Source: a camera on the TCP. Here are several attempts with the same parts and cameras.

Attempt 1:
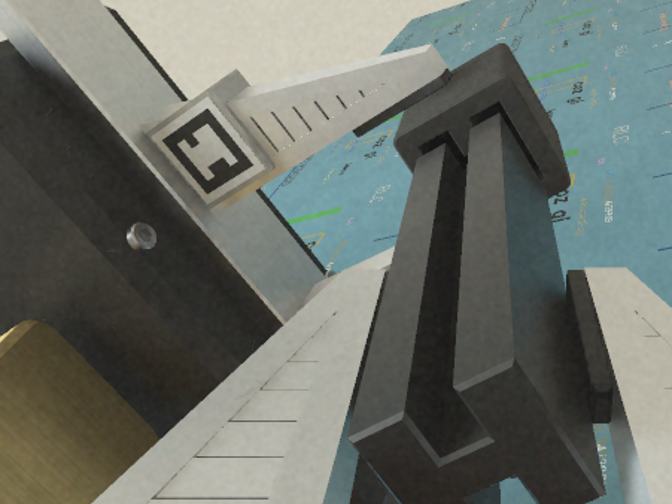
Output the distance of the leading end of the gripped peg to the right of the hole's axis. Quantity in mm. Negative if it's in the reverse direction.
0.0
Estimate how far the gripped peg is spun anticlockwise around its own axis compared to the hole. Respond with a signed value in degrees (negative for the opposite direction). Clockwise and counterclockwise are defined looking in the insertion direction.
0
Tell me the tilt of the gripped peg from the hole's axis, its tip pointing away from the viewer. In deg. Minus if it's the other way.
0
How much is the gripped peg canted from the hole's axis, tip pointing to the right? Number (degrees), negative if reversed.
0
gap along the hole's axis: 4.1 mm

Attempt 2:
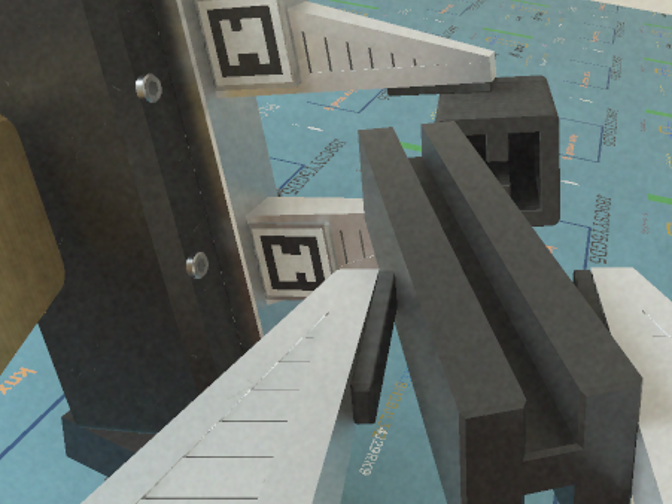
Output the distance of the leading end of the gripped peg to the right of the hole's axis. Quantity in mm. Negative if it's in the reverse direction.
-13.4
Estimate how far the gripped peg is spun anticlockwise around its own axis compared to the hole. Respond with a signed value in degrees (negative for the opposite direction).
-2
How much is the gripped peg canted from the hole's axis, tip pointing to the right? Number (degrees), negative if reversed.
-15
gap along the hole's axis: 15.6 mm

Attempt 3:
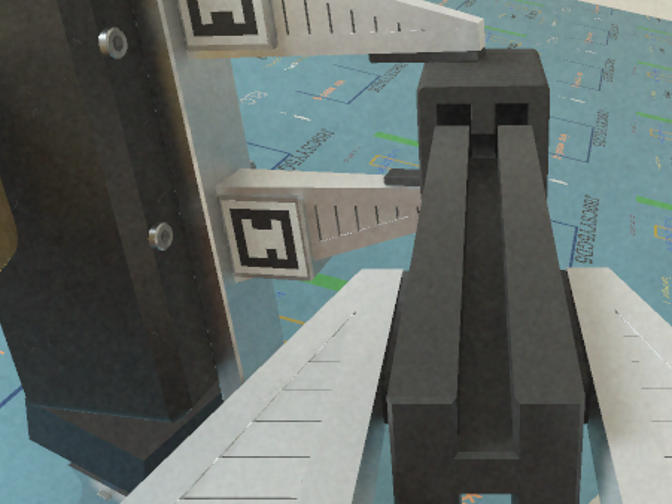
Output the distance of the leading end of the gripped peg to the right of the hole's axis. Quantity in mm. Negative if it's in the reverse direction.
0.0
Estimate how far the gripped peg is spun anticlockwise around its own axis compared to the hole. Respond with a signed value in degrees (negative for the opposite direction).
0
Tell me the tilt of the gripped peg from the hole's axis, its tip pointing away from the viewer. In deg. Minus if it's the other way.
0
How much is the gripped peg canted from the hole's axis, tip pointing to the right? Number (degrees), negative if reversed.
0
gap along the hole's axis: 9.2 mm

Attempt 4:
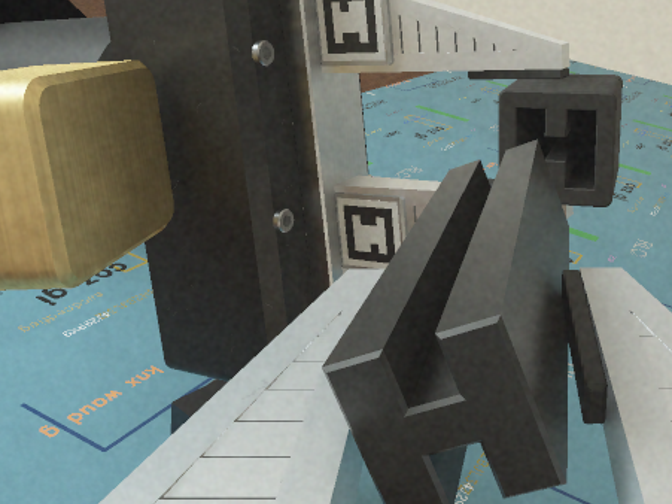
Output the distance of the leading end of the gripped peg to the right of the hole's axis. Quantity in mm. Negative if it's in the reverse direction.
-3.4
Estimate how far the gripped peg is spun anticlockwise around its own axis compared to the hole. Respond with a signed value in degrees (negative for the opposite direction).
21
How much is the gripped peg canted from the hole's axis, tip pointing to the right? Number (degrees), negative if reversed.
-6
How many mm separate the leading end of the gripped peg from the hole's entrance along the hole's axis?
Unclear when looking along the axis: roughly 20 to 34 mm. A side view would settle it.

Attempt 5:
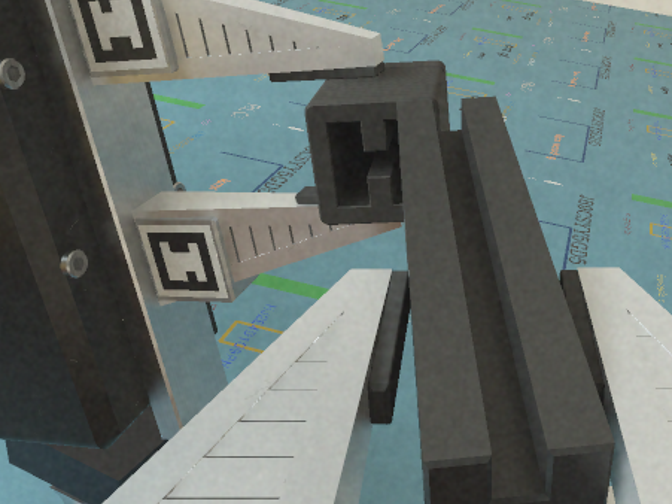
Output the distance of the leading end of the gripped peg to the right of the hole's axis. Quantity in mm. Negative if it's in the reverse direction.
8.9
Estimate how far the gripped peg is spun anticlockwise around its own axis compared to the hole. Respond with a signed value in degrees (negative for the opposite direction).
-2
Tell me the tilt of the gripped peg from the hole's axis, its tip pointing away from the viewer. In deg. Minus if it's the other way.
-7
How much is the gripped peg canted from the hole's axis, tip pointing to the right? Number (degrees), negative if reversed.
-9
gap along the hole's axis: 7.5 mm

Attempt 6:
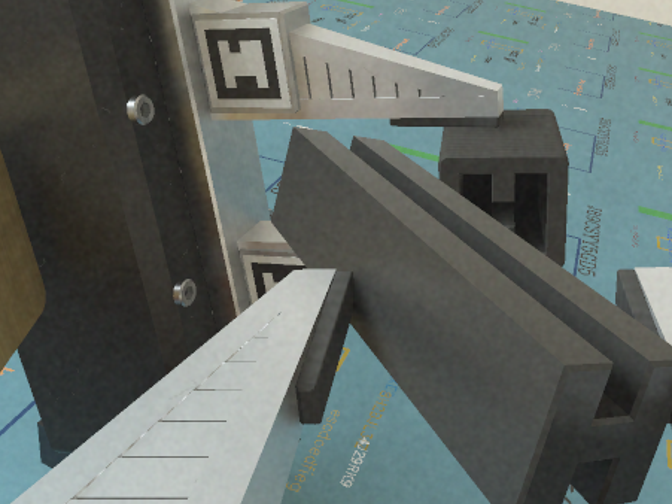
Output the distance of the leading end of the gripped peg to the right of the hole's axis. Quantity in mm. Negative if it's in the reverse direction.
-25.7
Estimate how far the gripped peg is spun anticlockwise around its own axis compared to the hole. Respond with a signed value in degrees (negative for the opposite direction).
-19
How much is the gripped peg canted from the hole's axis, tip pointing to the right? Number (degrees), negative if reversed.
-31
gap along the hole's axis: 12.3 mm

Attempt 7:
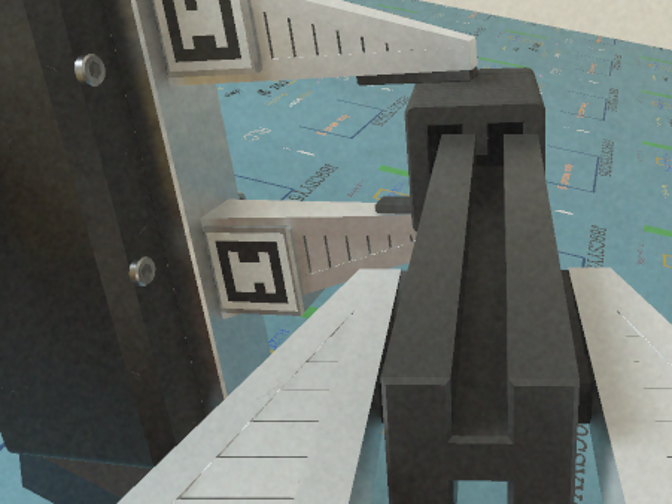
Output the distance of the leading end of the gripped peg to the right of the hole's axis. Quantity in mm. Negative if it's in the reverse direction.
1.9
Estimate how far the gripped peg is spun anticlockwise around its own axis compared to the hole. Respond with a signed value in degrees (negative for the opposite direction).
-1
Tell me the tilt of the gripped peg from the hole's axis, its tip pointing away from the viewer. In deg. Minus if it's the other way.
0
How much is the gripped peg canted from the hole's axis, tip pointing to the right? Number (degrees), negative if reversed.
1
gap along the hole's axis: 2.3 mm

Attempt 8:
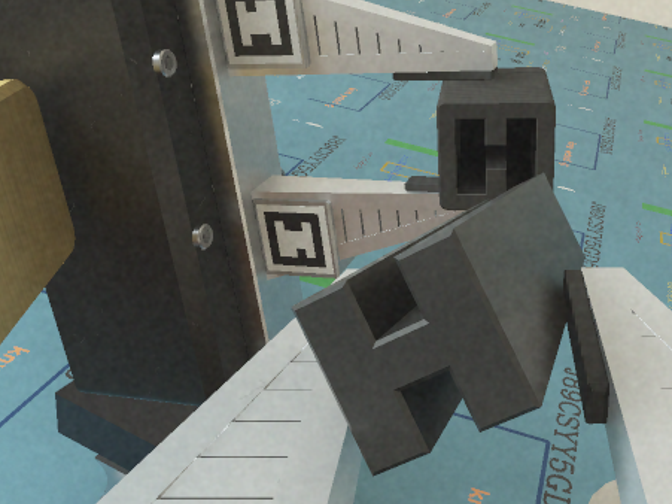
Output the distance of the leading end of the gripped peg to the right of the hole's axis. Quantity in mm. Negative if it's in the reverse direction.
3.5
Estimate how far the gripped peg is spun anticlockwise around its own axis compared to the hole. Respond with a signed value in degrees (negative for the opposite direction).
28
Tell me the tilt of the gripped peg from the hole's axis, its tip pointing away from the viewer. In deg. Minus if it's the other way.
18
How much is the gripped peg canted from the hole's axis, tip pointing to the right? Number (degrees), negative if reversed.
9
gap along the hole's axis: 22.6 mm
